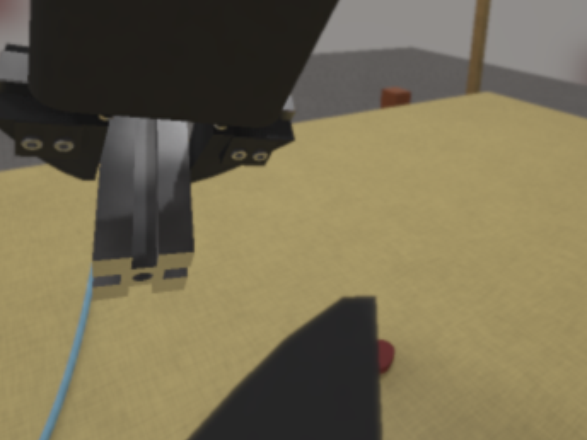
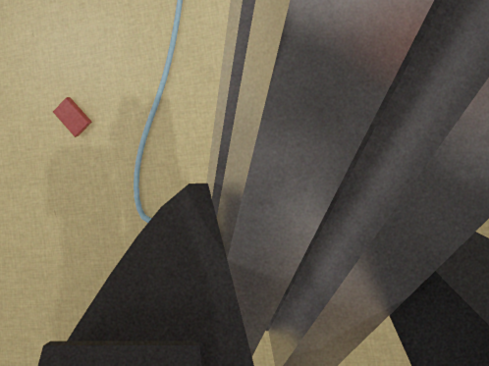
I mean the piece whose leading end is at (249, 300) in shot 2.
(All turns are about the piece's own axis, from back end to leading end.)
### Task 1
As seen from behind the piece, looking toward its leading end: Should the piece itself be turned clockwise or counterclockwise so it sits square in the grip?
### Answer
counterclockwise
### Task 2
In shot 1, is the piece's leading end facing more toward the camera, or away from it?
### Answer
toward
